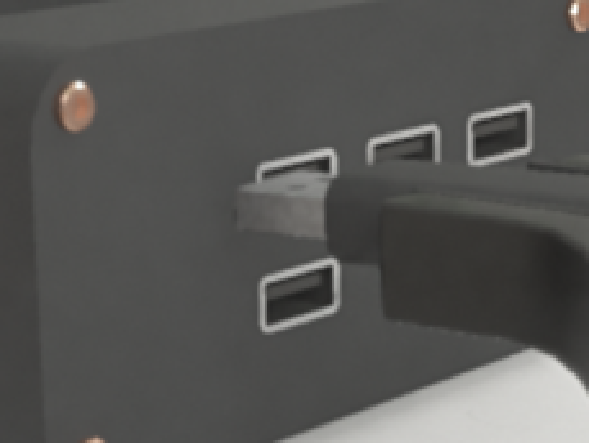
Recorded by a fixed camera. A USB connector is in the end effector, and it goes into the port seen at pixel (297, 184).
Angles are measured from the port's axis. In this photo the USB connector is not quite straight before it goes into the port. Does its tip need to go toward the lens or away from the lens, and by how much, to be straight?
Away from the lens, 4°

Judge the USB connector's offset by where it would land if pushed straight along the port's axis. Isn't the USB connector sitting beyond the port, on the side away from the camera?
No

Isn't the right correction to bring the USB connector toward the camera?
No

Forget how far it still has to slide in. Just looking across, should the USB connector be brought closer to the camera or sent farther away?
farther away

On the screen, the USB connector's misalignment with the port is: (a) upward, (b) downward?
(b) downward

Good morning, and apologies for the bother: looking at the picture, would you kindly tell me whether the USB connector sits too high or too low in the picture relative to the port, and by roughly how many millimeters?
Too low, by 2 mm

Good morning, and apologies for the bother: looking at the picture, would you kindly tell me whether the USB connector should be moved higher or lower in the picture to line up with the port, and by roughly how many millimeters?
Higher, by 2 mm
